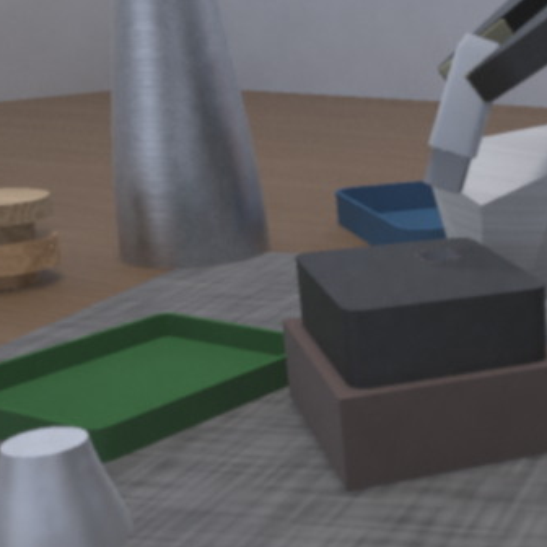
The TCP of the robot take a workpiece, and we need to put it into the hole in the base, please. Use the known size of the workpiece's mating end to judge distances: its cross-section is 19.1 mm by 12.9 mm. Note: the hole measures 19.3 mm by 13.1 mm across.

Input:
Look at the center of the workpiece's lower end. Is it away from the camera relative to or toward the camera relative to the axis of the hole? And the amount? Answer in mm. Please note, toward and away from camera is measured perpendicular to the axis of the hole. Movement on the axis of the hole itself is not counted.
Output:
Can't tell exactly from this view: somewhere between 18 mm toward and 7 mm toward. A closer look or another angle would help.
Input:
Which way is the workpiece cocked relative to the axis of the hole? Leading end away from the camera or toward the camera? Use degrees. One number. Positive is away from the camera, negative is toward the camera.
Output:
-6
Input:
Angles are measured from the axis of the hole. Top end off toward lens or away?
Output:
away
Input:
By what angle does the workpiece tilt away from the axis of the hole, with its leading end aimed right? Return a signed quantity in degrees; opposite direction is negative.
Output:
-19
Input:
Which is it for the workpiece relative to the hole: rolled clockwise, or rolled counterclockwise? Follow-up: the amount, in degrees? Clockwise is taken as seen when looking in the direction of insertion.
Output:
clockwise, 24°
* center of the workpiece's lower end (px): (442, 187)
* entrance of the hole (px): (436, 255)
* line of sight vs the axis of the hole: 77°
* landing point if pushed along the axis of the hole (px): (446, 261)
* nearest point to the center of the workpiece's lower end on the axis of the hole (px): (432, 182)
